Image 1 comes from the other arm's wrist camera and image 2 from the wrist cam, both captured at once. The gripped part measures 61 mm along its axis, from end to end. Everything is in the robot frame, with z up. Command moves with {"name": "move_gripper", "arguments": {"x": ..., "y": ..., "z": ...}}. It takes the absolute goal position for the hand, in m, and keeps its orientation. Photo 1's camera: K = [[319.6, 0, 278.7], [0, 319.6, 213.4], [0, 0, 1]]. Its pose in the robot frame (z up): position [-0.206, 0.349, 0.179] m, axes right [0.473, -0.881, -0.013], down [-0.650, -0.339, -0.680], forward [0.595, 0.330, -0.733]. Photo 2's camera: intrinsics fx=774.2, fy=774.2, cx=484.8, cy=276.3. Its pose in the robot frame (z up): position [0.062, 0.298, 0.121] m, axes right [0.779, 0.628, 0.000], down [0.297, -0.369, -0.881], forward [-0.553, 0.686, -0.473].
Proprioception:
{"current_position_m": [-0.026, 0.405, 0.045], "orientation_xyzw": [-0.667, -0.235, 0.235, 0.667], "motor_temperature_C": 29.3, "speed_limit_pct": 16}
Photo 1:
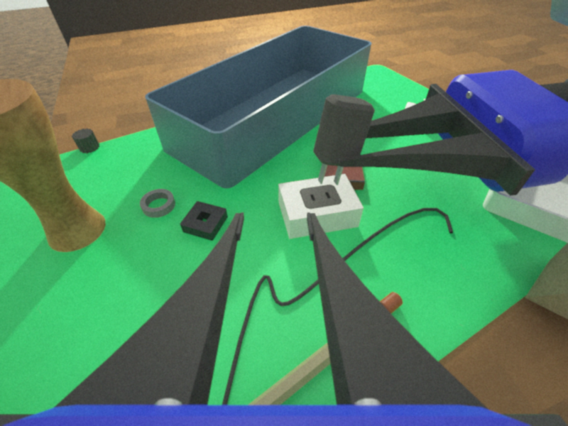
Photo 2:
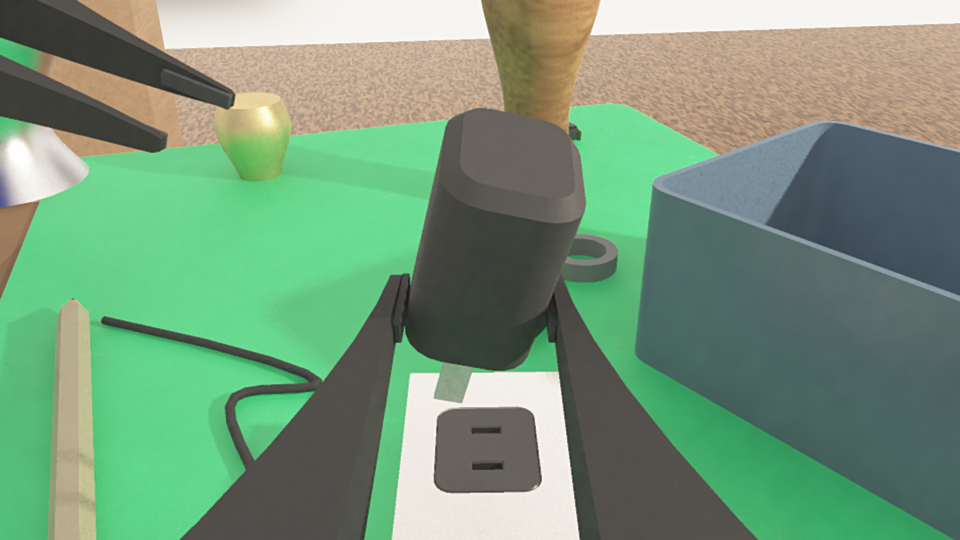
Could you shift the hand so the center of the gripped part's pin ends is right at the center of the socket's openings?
{"name": "move_gripper", "arguments": {"x": -0.021, "y": 0.411, "z": 0.024}}
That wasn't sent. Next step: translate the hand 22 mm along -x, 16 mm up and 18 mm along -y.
{"name": "move_gripper", "arguments": {"x": -0.048, "y": 0.387, "z": 0.061}}
